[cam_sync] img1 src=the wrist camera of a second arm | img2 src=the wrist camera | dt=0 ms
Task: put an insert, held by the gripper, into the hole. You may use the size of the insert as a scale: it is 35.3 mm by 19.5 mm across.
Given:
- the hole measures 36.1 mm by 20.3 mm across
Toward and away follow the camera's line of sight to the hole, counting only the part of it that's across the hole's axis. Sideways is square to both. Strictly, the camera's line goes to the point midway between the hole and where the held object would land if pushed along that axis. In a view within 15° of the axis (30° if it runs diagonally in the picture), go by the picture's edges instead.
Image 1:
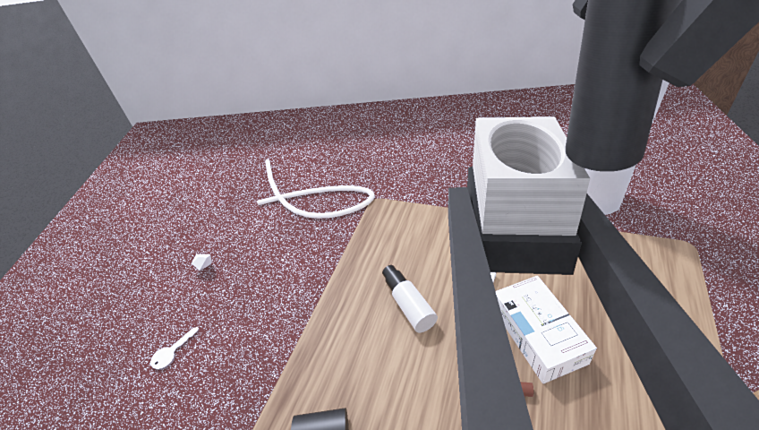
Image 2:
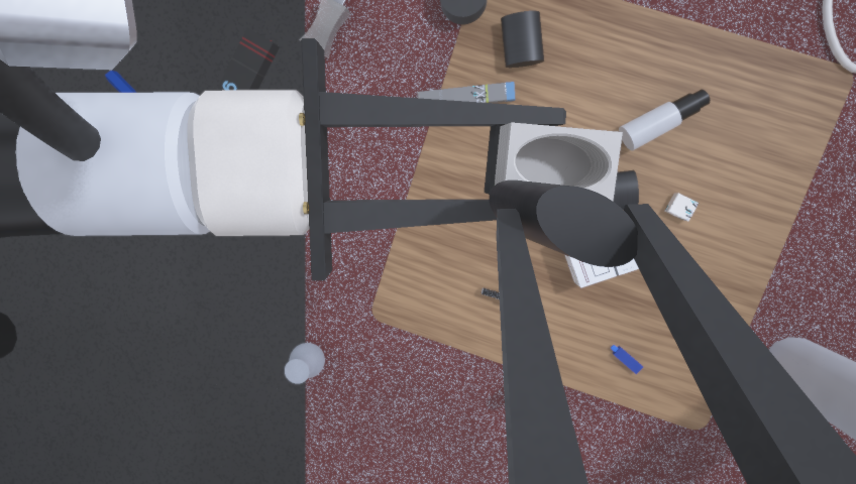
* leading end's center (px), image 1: [603, 148]
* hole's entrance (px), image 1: [524, 143]
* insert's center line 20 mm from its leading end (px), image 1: [618, 74]
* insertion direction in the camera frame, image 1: [0.07, 0.82, 0.56]
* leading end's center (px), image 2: [530, 211]
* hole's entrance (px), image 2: [563, 163]
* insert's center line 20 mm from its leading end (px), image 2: [554, 218]
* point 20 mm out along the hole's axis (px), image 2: [583, 163]
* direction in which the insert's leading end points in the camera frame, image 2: [-0.18, -0.15, 0.97]
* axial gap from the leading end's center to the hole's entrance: 4 mm
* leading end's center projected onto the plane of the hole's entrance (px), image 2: [527, 210]
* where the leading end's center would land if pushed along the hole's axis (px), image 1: [600, 160]
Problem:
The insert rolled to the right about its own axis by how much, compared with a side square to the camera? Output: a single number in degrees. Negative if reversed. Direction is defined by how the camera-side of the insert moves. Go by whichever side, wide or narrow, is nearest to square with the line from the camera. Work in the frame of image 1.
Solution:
-2
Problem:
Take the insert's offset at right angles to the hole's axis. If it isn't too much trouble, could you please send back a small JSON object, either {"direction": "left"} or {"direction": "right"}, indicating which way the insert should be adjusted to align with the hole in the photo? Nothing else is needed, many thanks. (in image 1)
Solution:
{"direction": "left"}
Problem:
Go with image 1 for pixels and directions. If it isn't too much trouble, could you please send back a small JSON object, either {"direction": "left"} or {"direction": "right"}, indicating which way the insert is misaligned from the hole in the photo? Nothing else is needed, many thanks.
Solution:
{"direction": "right"}
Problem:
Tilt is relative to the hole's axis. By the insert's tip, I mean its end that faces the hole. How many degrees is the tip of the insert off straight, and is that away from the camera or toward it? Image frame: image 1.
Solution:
6°, toward the camera
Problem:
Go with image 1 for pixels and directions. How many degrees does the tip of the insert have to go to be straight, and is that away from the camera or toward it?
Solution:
6°, away from the camera
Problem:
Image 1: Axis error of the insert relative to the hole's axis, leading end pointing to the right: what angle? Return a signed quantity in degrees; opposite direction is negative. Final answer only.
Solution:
2
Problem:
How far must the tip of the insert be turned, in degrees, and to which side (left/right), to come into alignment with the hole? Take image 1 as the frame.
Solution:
2 degrees, left
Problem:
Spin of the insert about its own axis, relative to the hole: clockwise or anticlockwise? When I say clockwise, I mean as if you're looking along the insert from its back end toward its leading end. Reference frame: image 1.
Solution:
clockwise
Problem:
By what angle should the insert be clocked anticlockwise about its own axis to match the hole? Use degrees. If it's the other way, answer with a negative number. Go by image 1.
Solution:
23
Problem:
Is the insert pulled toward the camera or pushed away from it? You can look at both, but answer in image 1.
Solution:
pulled
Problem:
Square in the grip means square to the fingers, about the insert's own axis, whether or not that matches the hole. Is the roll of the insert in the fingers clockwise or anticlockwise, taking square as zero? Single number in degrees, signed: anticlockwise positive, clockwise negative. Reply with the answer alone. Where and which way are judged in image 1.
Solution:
-30
